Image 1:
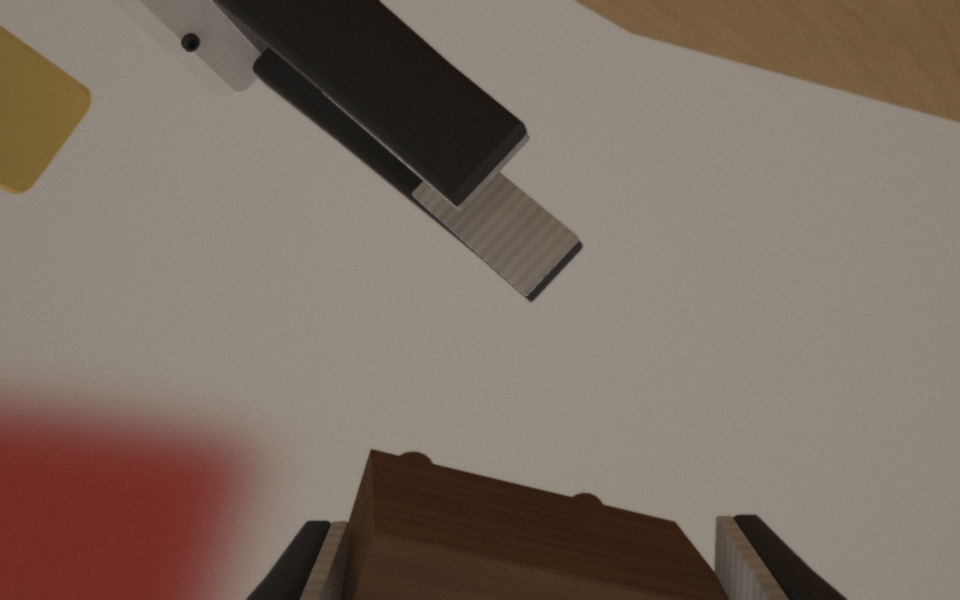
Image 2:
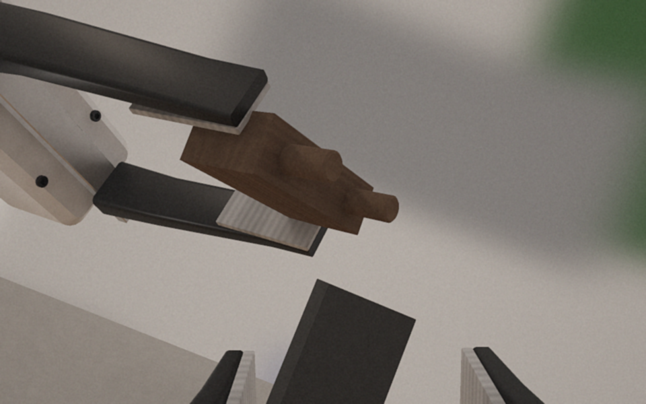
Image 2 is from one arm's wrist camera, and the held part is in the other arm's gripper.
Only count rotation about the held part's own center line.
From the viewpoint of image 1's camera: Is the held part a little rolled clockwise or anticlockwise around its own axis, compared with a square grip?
clockwise

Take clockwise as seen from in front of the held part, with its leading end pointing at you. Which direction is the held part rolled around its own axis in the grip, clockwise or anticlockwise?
anticlockwise
